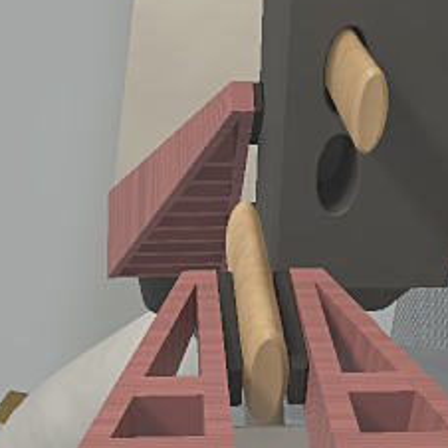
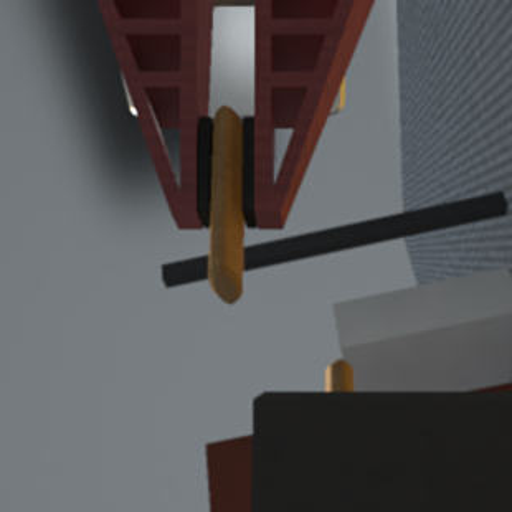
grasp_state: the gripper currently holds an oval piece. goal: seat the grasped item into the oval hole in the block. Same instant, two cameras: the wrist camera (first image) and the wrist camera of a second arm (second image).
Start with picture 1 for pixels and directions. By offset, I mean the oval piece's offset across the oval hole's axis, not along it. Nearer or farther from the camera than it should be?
nearer

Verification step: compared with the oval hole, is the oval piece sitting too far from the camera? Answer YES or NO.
NO

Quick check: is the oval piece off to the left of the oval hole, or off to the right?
It's off to the left.

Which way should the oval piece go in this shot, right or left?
It should go right.
